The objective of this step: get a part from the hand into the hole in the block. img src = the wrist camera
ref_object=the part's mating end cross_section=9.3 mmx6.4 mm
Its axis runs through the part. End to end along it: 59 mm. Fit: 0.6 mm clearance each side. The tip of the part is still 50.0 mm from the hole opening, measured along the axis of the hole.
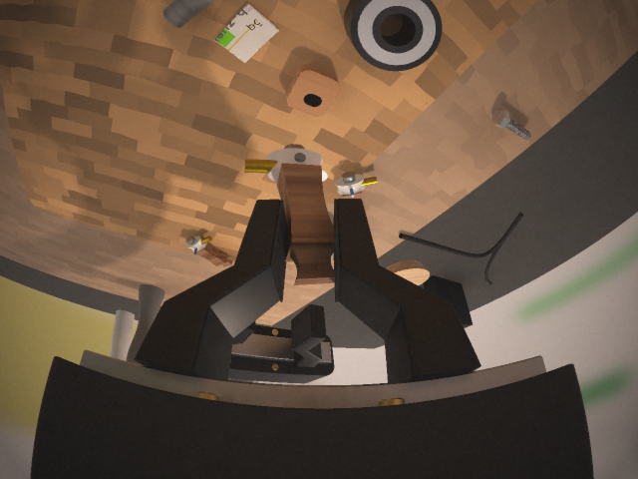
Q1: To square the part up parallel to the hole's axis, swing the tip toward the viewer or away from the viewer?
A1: Away

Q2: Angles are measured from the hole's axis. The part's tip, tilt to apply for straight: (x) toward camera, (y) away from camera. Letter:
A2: y

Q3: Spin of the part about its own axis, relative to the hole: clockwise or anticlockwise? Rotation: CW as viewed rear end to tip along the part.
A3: Anticlockwise

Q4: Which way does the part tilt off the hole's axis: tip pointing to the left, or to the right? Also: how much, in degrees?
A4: 6° left

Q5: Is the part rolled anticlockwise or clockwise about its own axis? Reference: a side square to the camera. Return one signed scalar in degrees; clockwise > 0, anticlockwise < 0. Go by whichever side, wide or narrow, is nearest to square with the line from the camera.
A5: 18

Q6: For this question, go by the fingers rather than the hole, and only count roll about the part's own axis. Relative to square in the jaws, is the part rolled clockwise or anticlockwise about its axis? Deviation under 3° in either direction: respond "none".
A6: Clockwise

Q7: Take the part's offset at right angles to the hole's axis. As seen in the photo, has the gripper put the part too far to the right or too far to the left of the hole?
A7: It has put it too far to the left.

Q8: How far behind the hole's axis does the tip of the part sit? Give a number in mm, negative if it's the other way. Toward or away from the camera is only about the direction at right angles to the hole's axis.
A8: -3

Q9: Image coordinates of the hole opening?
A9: (312, 100)

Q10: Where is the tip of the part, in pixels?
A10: (294, 149)

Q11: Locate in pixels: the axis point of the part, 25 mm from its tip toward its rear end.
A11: (301, 194)

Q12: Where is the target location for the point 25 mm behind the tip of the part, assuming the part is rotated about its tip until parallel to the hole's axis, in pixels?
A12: (294, 191)

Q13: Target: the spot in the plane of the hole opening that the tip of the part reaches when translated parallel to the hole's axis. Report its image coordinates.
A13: (294, 96)
